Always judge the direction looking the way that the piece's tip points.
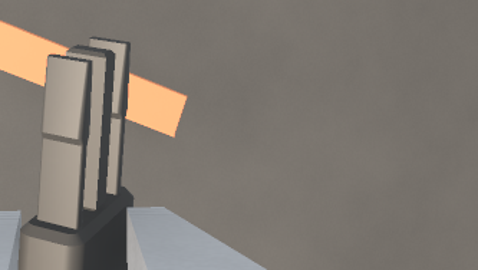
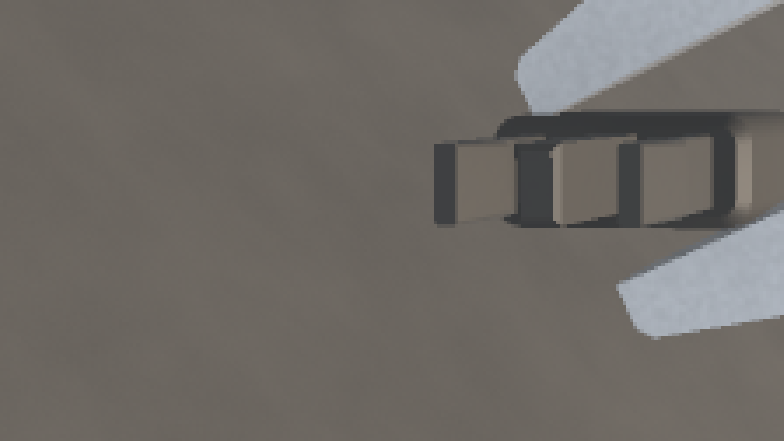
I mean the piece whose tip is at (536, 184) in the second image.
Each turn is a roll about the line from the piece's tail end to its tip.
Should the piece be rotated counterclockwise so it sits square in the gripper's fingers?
no
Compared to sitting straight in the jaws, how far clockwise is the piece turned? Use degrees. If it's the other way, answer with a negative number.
-25
